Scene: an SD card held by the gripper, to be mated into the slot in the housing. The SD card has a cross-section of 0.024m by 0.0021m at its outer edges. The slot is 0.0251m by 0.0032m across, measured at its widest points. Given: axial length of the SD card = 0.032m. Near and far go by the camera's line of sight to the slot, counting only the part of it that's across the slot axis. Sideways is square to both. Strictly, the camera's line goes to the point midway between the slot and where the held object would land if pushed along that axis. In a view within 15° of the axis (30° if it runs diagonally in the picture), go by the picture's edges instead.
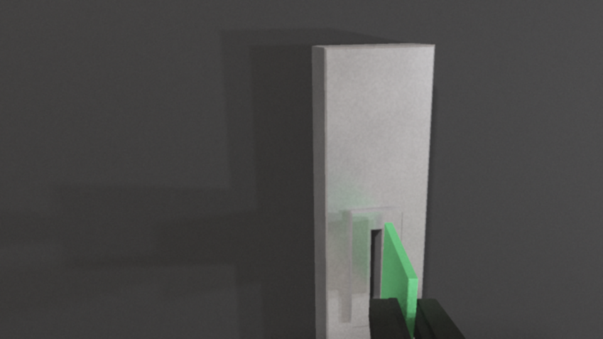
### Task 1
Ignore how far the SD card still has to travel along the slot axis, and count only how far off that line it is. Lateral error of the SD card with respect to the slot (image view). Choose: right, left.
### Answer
Right
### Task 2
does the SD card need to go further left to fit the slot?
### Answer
yes
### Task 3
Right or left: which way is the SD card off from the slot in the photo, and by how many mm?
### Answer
Right, 4 mm
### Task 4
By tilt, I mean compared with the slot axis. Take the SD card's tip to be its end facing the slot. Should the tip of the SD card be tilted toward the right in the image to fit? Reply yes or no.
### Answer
no
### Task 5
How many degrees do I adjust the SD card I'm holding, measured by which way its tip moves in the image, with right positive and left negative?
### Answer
-8.1°
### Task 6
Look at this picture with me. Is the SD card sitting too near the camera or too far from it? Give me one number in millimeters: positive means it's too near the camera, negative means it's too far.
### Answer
+3 mm
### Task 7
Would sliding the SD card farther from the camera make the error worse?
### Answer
No
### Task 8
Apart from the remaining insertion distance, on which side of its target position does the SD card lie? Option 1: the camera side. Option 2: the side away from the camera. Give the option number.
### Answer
1
